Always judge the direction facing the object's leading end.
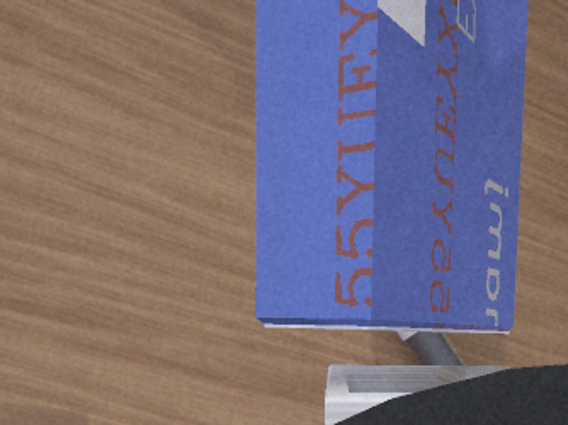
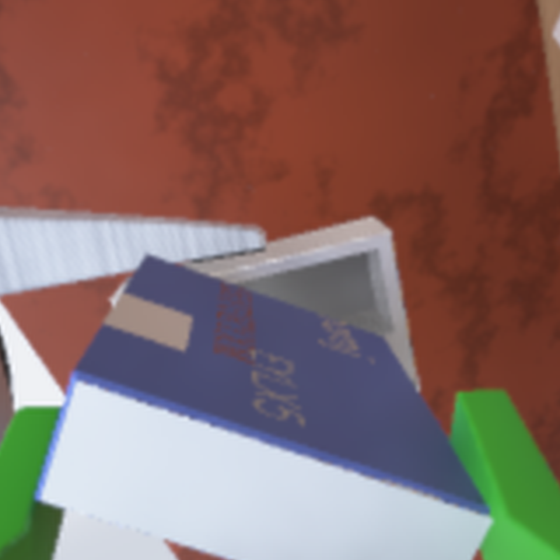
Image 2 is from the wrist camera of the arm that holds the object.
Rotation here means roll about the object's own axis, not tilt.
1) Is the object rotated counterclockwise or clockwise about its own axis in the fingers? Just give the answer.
counterclockwise
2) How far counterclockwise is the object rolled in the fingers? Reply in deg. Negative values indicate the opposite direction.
+22
